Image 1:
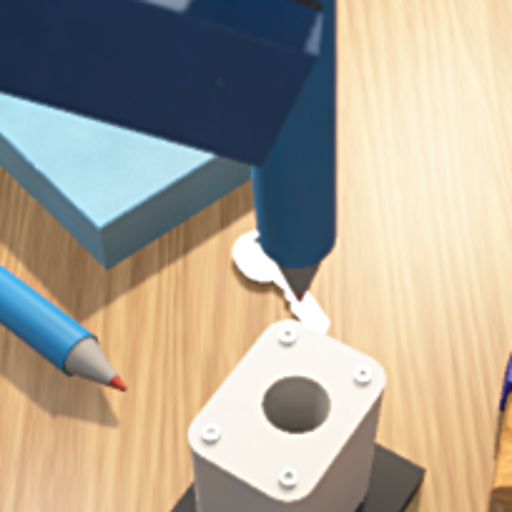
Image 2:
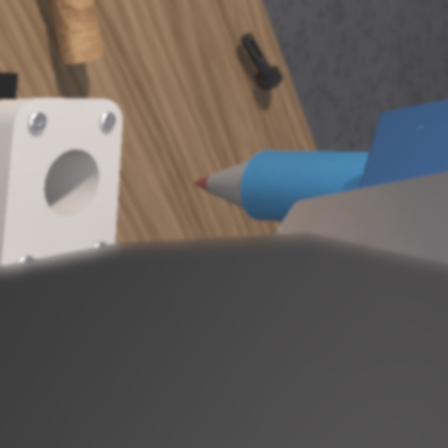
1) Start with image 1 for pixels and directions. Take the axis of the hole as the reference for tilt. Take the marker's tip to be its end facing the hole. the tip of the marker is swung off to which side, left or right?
right

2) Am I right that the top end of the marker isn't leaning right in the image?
Yes
